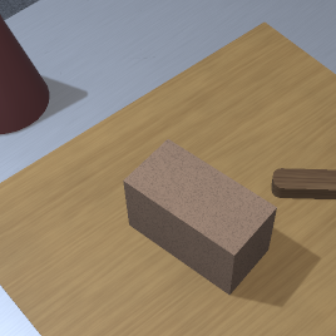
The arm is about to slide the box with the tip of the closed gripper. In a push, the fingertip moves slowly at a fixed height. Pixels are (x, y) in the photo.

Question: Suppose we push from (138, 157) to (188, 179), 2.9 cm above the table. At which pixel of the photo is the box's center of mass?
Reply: (198, 216)

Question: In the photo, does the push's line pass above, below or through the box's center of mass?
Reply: Above it

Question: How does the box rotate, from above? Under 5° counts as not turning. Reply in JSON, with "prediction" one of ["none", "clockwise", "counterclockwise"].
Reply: {"prediction": "clockwise"}
